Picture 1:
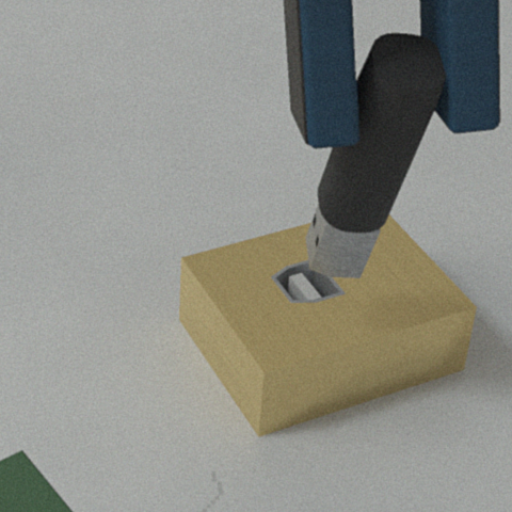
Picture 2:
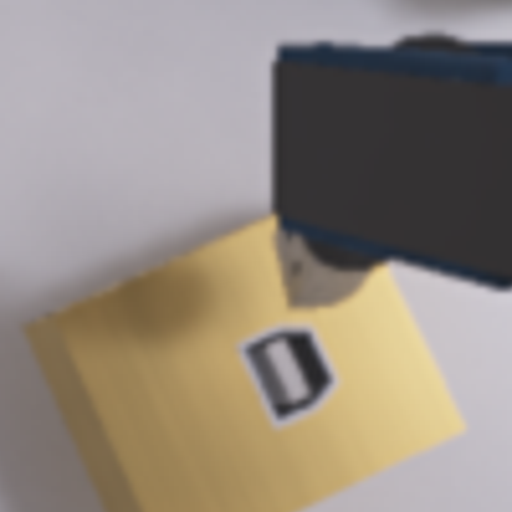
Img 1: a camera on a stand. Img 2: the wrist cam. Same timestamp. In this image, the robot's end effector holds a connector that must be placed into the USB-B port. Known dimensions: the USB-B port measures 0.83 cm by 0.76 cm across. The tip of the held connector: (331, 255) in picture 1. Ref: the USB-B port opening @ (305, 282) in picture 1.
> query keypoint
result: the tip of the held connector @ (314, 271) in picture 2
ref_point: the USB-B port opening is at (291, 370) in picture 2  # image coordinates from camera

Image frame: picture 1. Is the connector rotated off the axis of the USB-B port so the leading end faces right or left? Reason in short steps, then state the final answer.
Leading end at (331, 255)
30 mm back along its center line: (385, 120)
If it were straight, that would be at (352, 78)
The difference has a component of 36.6 px right
At about 7.72 px/mm, that's 36.6 / 7.72 = 4.7 mm
Its back end leans asin(4.7 / 30) = 9° that way, so its leading end points left
Answer: Left
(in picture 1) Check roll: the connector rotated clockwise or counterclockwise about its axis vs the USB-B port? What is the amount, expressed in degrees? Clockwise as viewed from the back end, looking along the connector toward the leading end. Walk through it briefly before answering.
Across its leading end, its midline runs from (307, 254) to (356, 256)
Matched to the USB-B port, that would run from (309, 261) to (353, 249)
So it's rolled about 21° clockwise
Answer: Clockwise, 21°
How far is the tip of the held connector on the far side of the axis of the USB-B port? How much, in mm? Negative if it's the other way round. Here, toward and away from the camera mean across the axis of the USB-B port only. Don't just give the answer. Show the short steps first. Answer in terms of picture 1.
Picture 1: leading end at (331, 255), USB-B port at (305, 282)
Picture 2: leading end at (314, 271), USB-B port at (291, 370)
Let g be the gap along the axis, d the offset away from picture 1's camera, and s the offset to the right in picture 1
s ≈ 3.4 mm
In picture 1 it looks 4.3 mm out along the axis: 0.77 g + 0.64 d - 0.01 s = 4.3
In picture 2 it looks -9.2 mm across the axis (down is positive): 0.95 d - 0.32 s = -9.2
Solving: g = 12.7 mm, d = -8.5 mm
Answer: -8.5
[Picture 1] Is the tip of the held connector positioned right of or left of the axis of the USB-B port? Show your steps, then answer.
Leading end at (331, 255), USB-B port at (305, 282)
Gap along the axis ≈ 12.7 mm
Pushed straight in, it lands at (324, 321)
Its miss has a component of 22.5 px right
Scale that way ≈ 6.57 px/mm
Offset = 22.5 / 6.57 = 3.4 mm
Answer: Right
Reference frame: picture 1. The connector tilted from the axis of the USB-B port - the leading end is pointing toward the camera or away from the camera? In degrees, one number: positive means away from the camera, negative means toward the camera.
+14
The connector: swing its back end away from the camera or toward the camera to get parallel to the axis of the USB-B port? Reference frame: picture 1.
Away
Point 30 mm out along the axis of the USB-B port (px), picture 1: (322, 121)
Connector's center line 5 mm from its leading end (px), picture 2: (327, 252)
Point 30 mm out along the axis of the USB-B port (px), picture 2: (417, 349)
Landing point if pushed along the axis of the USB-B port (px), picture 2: (267, 284)
